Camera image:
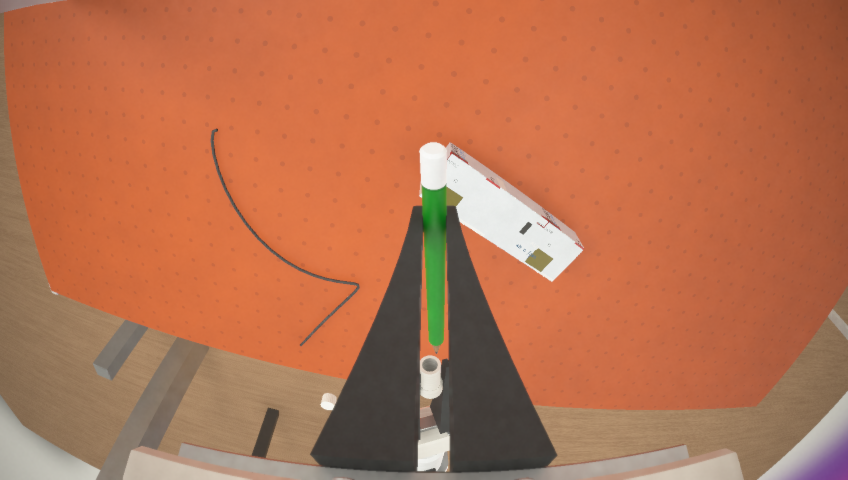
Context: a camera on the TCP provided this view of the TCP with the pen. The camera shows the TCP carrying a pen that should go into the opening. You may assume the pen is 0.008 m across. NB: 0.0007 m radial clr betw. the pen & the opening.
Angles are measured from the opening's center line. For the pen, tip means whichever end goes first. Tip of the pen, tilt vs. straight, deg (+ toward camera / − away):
-6°
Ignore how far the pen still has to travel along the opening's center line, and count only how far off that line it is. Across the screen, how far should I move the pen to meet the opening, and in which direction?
3.8 mm to the left
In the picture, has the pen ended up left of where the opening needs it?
No
